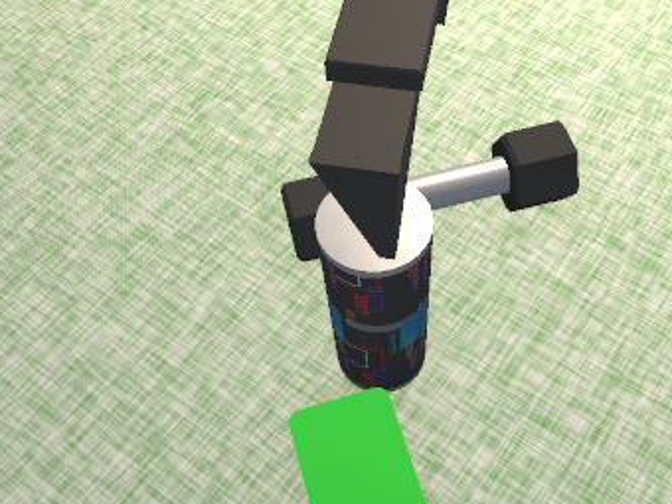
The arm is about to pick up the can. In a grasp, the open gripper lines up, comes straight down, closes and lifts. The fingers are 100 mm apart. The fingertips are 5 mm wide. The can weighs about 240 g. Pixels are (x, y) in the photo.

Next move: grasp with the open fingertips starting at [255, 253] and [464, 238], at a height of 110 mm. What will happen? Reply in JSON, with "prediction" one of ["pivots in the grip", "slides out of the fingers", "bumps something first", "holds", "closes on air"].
{"prediction": "holds"}
